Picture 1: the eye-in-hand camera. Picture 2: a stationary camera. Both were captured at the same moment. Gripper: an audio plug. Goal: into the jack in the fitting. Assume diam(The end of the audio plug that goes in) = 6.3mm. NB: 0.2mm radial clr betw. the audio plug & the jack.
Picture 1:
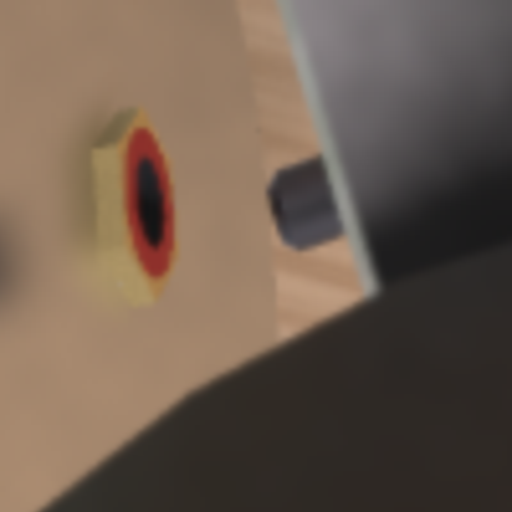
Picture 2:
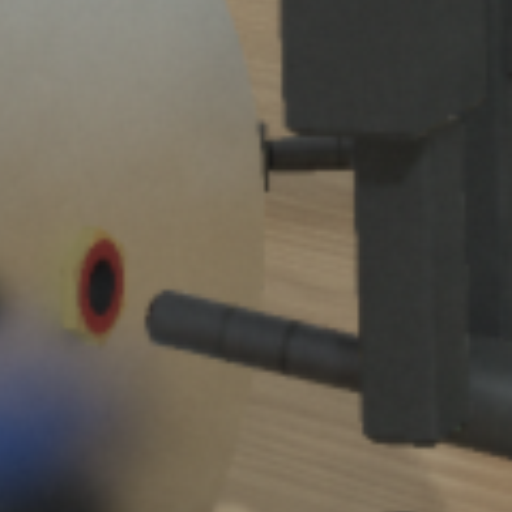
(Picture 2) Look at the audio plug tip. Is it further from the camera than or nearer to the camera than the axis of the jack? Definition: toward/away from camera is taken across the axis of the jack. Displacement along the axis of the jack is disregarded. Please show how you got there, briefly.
Picture 2: tip at [152, 314], jack at [101, 286]
Picture 1: tip at [276, 215], jack at [149, 202]
Let g be the gap along the axis, d the offset away from picture 2's camera, and s the offset downward in picture 2
s ≈ 2.7 mm
In picture 2 it looks 6.1 mm out along the axis: 0.89 g + 0.46 d = 6.1
In picture 1 it looks 2.6 mm across the axis (down is positive): -0.99 d - 0.13 s = 2.6
Solving: g = 8.4 mm, d = -3.0 mm
Answer: nearer
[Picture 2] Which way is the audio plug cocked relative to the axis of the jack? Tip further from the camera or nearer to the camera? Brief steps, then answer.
If it were straight, the audio plug would be seen about 63° from end-on
It's seen about 71° from end-on
Its tail end leans 71 - 63 = 8° further from the camera, so its tip points nearer to the camera
Answer: nearer
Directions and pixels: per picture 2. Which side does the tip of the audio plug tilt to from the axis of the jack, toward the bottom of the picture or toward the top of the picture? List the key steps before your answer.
Tip at [152, 314]
30 mm back along its center line: [402, 374]
If it were straight, that would be at [395, 334]
The difference has a component of 39.8 px toward the bottom of the picture
At about 9.11 px/mm, that's 39.8 / 9.11 = 4.4 mm
Its tail end leans asin(4.4 / 30) = 8° that way, so its tip points toward the top of the picture
Answer: up
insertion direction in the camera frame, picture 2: [-0.88, -0.02, 0.47]
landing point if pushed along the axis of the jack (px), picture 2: [87, 309]
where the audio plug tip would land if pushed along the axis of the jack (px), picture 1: [166, 235]
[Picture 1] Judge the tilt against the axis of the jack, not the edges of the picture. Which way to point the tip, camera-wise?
Away from the camera.
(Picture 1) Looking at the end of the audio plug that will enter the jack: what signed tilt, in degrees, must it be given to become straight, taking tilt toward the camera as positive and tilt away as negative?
-7°
